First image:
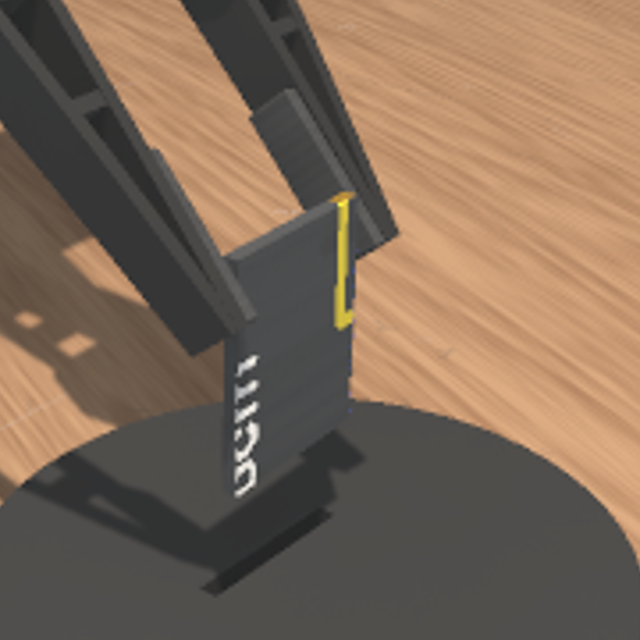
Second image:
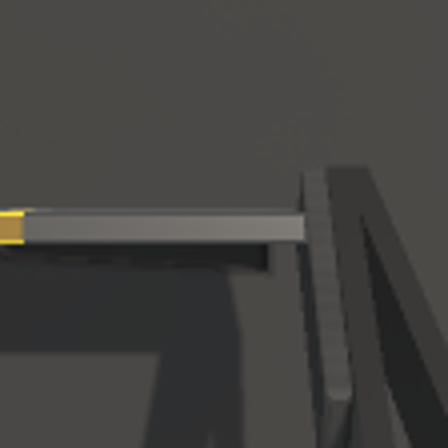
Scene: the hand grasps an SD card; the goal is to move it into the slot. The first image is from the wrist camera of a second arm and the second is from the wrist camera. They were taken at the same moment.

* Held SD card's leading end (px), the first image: [288, 454]
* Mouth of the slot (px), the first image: [269, 547]
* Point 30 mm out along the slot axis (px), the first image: [270, 348]
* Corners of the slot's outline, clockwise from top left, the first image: [199, 585], [319, 504], [334, 512], [215, 593]
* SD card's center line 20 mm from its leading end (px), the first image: [292, 314]
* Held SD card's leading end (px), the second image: [138, 221]
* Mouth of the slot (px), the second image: [135, 249]
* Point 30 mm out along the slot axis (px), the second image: [135, 267]
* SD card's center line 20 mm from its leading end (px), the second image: [137, 225]
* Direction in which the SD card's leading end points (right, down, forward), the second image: [0.01, 0.22, 0.98]
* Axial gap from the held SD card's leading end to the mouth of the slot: 16 mm
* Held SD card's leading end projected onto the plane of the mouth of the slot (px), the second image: [138, 216]
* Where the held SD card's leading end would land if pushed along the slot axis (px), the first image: [286, 556]
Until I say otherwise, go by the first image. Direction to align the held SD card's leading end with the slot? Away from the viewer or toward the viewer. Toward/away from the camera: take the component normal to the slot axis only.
Away
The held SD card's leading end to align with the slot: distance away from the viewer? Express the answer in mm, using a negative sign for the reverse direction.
2
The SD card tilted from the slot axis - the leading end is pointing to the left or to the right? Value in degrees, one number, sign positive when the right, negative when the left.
-1
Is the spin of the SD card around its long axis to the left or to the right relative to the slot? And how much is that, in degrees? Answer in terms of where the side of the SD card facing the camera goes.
3° right
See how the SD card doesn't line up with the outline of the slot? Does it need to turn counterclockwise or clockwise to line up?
clockwise
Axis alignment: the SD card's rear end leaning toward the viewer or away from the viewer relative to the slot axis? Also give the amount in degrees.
0°
